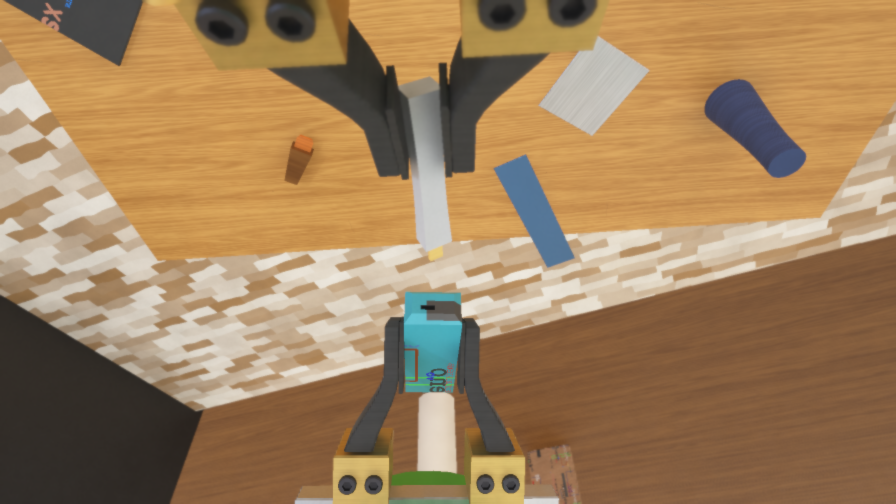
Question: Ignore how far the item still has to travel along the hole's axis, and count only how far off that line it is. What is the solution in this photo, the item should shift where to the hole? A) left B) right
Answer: A
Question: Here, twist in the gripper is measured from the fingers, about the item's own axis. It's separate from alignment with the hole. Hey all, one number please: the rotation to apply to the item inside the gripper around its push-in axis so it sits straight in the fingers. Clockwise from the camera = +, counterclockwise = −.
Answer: 27°
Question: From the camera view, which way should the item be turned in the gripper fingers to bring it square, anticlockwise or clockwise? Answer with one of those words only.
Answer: clockwise
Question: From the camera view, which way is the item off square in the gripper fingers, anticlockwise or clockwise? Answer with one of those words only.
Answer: anticlockwise
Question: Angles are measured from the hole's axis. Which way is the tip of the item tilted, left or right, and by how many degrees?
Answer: Right, 6 degrees
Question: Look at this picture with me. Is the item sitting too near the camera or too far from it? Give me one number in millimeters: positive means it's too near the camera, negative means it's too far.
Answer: +2 mm
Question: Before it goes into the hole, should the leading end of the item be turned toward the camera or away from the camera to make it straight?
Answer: away
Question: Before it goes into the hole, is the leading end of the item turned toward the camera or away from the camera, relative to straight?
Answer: toward
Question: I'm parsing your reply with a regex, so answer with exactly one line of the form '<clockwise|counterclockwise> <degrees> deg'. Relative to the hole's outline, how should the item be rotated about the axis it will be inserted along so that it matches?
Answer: clockwise 27 deg
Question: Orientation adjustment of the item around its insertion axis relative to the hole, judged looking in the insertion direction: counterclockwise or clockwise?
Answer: clockwise
